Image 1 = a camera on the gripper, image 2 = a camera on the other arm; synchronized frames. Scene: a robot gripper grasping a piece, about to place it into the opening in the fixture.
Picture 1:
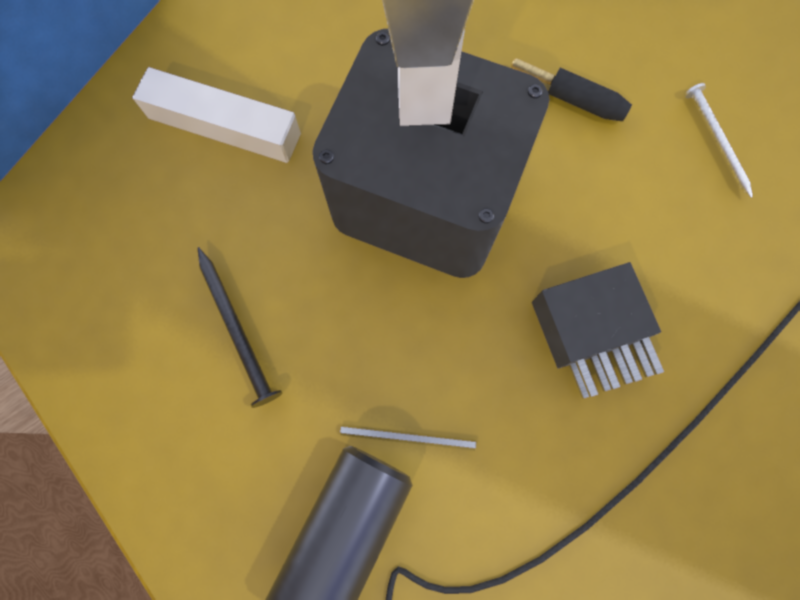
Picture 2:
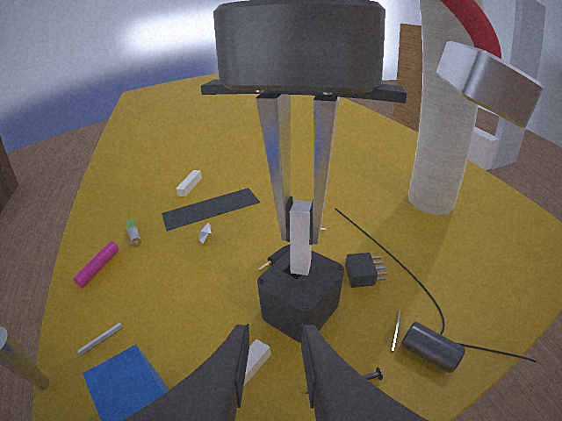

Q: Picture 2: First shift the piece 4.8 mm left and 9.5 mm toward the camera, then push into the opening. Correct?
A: Not yet. That move goes the wrong way. Roll the piece 24.5 deg clockwise, as seen from its top. Move the piece 4.8 mm left and 9.5 mm away from the camera. Then slide it straight in.
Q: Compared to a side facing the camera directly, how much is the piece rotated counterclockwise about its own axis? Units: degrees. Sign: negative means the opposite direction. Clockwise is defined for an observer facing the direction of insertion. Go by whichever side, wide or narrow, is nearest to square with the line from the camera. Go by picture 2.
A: -10.0
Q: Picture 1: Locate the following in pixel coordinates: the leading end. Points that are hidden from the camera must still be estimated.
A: (423, 104)
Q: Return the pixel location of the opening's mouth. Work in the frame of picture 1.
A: (448, 104)
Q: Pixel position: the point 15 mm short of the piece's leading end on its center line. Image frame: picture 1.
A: (425, 71)
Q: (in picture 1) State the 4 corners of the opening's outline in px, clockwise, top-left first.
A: (434, 76), (479, 92), (462, 133), (416, 116)
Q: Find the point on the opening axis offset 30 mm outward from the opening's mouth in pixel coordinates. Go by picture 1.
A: (457, 38)
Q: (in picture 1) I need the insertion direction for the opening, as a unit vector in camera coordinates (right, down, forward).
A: [0.00, 0.24, 0.97]
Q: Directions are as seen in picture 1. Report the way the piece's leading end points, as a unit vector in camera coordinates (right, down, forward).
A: [0.00, 0.24, 0.97]
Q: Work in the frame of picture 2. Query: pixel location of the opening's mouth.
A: (295, 269)
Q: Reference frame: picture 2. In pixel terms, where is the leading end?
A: (300, 268)
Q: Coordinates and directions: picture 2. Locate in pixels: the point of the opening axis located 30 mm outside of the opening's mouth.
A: (295, 243)
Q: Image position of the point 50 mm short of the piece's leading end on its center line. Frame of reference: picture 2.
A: (301, 219)
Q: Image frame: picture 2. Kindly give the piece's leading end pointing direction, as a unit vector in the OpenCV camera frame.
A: [0.03, 0.82, 0.57]
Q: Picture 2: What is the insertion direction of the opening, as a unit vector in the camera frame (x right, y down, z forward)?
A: [0.03, 0.82, 0.58]
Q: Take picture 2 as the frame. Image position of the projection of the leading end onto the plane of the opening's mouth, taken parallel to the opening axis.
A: (300, 277)
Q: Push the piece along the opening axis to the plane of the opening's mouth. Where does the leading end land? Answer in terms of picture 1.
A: (422, 124)
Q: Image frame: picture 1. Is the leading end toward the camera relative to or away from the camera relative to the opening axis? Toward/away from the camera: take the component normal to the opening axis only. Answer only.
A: Toward
